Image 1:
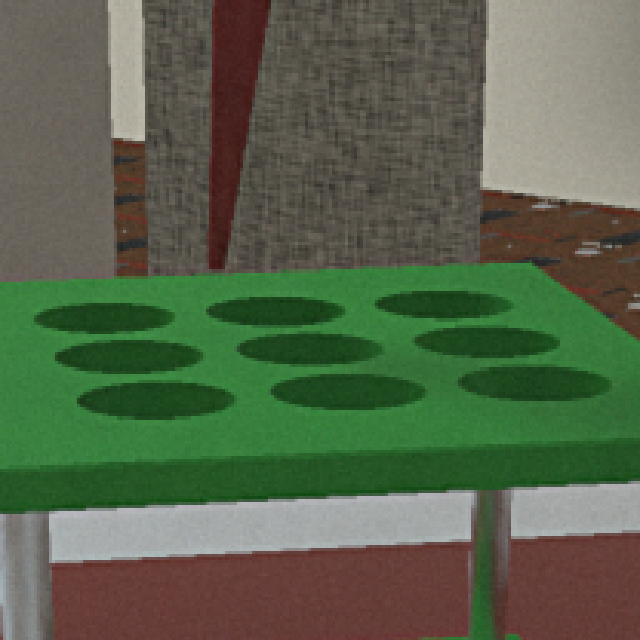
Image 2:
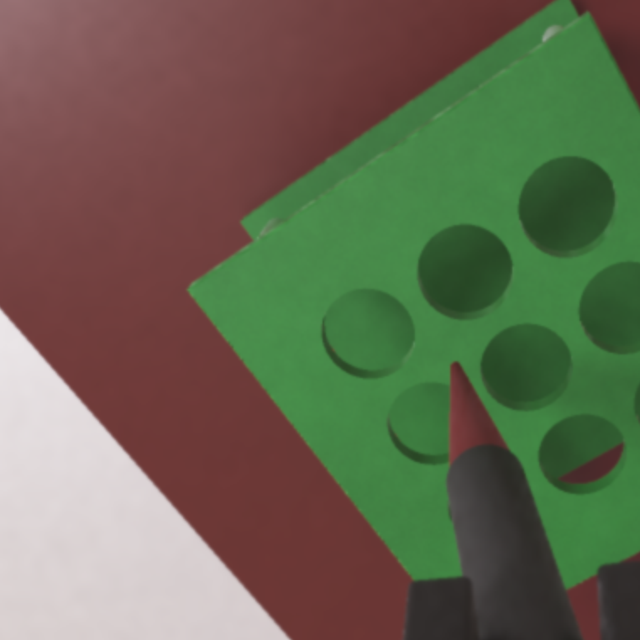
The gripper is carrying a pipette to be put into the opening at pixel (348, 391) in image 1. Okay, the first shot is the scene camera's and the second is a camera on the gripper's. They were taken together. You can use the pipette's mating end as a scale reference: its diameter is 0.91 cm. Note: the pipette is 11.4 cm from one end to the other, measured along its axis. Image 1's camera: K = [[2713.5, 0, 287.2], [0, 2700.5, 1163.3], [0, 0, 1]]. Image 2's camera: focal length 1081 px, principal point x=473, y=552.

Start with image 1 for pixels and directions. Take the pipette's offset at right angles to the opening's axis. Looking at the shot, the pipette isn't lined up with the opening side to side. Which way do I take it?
Right

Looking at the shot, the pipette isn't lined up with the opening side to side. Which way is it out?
Left

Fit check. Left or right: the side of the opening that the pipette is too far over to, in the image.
Left

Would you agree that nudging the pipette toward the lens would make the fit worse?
No

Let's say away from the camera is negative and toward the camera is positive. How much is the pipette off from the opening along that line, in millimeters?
-26.3 mm

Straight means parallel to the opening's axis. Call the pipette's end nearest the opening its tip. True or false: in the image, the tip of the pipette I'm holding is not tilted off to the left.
False
